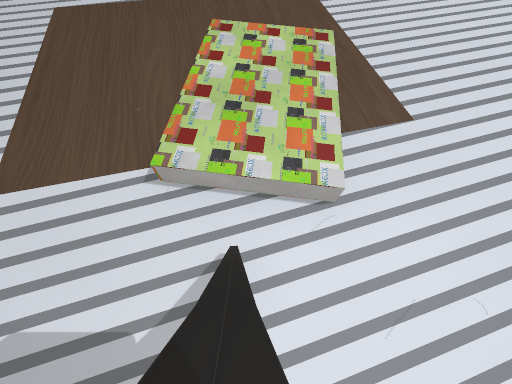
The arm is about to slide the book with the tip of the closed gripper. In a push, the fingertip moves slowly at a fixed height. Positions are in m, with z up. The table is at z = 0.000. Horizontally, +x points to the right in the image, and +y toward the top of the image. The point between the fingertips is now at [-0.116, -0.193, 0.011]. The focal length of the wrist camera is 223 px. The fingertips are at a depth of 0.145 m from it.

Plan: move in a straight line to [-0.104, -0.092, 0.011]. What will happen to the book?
It slides along with almost no turn.
